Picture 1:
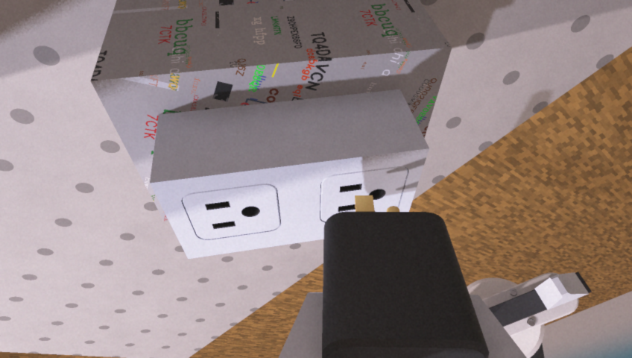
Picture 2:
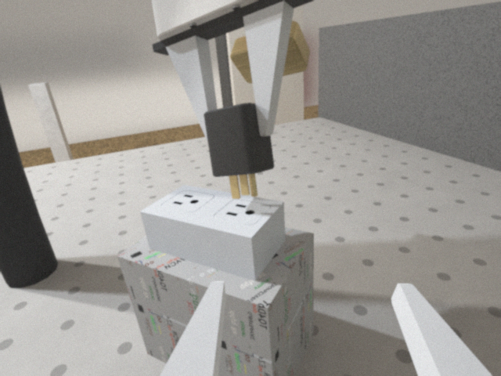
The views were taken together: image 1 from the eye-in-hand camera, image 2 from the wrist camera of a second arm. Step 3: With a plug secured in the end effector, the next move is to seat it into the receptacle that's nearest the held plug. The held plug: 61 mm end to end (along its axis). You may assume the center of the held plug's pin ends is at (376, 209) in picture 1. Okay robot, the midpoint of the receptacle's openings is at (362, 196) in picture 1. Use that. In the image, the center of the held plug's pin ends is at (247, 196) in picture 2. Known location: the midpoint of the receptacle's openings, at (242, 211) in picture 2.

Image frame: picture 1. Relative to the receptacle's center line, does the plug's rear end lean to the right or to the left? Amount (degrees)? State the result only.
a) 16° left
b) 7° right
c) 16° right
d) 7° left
d
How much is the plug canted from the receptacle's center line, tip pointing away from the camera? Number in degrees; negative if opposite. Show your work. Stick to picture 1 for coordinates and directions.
If it were straight, the plug would be seen about 58° from end-on
It's seen about 42° from end-on
Its rear end leans 58 - 42 = 16° nearer to the camera, so its tip points further from the camera
Answer: 16
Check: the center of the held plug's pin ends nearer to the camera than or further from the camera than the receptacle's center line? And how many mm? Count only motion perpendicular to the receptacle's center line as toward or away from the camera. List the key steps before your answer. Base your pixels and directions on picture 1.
Picture 1: tip at (376, 209), receptacle at (362, 196)
Picture 2: tip at (247, 196), receptacle at (242, 211)
Let g be the gap along the axis, d the offset away from picture 1's camera, and s the offset to the right in picture 1
s ≈ 3.5 mm
In picture 1 it looks 6.1 mm out along the axis: 0.82 g + 0.57 d - 0.01 s = 6.1
In picture 2 it looks 9.6 mm out along the axis: 0.88 g - 0.46 d - 0.13 s = 9.6
Solving: g = 9.7 mm, d = -3.2 mm
Answer: nearer, 3.2 mm
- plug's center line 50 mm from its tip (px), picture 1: (394, 336)
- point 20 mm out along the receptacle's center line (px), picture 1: (376, 240)
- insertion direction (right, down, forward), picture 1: [-0.17, -0.76, 0.63]
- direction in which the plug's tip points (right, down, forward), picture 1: [0.03, -0.60, 0.80]
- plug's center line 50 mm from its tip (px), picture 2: (237, 124)
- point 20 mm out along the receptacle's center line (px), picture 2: (240, 185)
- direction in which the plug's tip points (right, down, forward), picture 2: [0.13, 0.98, 0.12]
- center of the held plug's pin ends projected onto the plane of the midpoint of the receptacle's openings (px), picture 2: (248, 208)
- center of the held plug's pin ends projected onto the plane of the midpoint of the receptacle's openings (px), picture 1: (369, 189)
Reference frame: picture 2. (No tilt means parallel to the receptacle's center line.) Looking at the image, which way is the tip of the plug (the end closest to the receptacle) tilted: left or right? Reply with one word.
right
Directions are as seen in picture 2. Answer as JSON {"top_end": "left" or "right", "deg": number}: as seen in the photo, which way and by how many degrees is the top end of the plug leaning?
{"top_end": "left", "deg": 2}
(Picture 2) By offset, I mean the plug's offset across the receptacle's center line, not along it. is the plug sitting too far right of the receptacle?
yes
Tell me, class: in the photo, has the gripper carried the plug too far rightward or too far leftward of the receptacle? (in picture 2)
It has carried it too far rightward.
